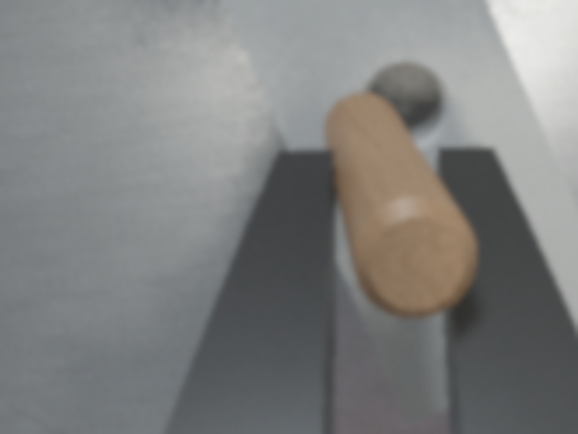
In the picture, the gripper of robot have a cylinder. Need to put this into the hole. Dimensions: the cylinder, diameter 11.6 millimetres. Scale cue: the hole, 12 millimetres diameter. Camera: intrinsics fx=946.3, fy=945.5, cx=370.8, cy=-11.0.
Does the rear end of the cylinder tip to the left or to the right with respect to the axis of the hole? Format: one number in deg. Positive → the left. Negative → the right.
-6

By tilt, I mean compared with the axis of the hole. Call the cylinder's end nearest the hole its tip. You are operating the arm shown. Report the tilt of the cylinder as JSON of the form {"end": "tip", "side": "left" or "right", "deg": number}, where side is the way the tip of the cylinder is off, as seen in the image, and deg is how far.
{"end": "tip", "side": "left", "deg": 6}

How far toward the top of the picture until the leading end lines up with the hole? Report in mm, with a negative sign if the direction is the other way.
2.9

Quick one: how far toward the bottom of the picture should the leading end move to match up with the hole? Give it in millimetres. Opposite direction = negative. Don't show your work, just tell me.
-2.9

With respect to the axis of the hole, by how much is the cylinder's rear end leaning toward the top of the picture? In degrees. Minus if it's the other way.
-2

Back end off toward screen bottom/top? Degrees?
Toward screen bottom, 2°
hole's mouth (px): (405, 107)
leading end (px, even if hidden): (361, 128)
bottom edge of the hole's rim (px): (405, 145)
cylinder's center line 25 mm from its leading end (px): (378, 170)
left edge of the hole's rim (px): (366, 107)
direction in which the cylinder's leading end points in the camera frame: [-0.10, -0.06, 0.99]
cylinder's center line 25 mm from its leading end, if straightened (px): (356, 164)
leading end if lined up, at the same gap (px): (405, 109)
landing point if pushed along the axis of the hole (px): (361, 125)
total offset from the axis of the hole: 7.4 mm
